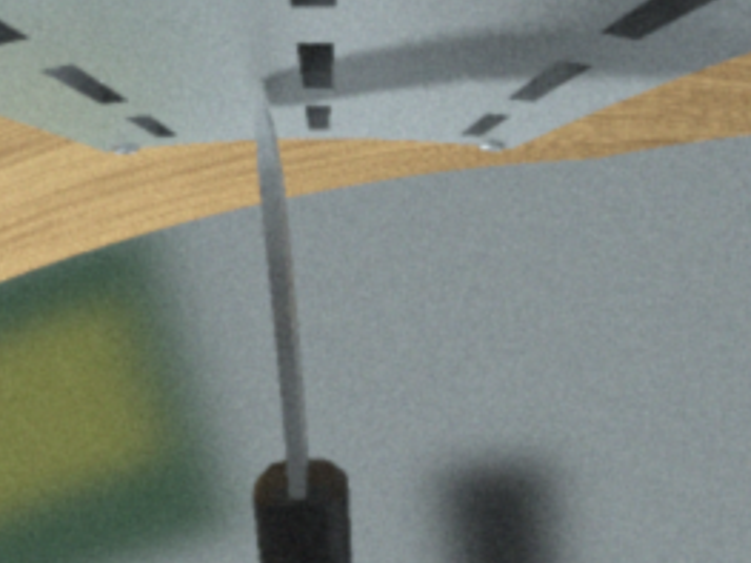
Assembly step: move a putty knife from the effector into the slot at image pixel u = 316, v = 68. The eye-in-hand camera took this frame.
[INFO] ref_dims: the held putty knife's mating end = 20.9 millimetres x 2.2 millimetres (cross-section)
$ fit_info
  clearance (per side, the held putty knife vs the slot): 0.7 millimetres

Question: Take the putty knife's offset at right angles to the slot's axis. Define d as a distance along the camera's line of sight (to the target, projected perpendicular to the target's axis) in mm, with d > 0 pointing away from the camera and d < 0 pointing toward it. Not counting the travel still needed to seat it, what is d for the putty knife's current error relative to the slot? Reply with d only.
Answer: 15.2

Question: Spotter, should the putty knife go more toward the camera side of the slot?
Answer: Yes

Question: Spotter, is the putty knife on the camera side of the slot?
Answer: No

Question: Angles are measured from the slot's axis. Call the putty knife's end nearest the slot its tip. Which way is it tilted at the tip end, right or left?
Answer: left

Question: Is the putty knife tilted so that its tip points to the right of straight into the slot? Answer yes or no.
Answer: no

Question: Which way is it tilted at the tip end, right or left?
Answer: left

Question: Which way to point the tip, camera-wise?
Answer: Away from the camera.

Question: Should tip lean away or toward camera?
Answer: away

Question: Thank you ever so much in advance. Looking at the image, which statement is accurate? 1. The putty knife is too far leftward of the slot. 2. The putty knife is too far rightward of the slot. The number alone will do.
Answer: 1

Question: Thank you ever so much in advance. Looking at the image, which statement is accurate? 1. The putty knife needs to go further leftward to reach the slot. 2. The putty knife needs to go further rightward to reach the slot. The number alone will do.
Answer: 2
